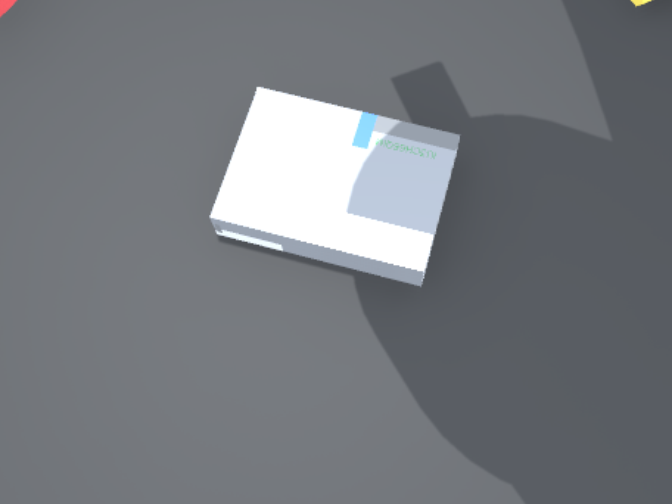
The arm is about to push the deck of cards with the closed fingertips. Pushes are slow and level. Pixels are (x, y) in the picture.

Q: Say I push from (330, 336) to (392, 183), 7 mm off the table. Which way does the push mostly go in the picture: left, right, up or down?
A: up

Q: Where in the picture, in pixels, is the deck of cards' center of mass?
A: (338, 184)

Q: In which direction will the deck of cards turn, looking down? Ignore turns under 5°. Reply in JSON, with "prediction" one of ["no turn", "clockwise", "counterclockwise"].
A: {"prediction": "counterclockwise"}
